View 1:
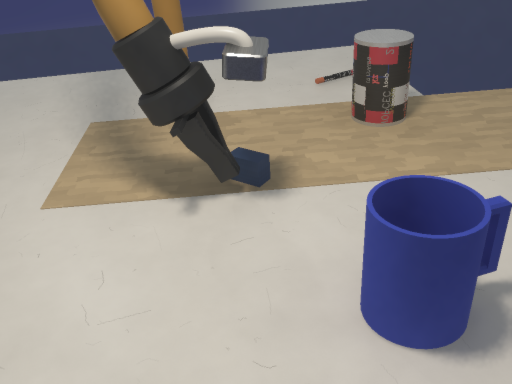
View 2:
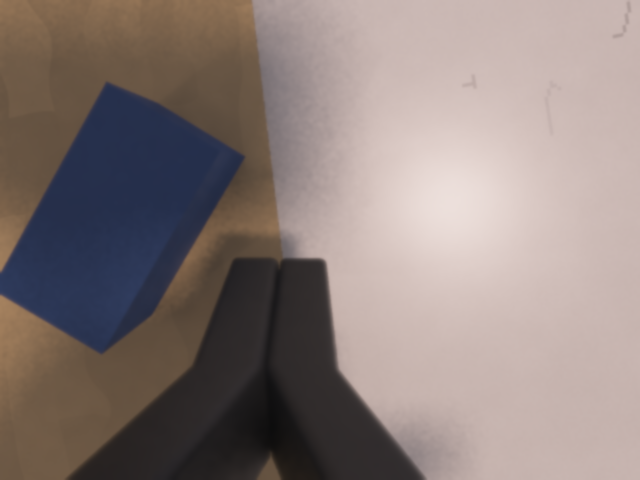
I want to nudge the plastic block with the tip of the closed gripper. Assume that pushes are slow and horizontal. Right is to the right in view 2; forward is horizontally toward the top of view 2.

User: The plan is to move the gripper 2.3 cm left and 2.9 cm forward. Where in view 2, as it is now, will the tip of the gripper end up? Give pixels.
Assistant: (157, 150)

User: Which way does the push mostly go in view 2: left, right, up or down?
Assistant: up

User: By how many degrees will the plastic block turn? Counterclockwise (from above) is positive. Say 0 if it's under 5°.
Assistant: 29

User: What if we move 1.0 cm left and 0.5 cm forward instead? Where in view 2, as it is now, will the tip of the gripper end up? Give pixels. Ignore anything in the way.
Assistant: (229, 281)

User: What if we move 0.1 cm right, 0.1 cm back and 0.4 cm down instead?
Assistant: (290, 305)
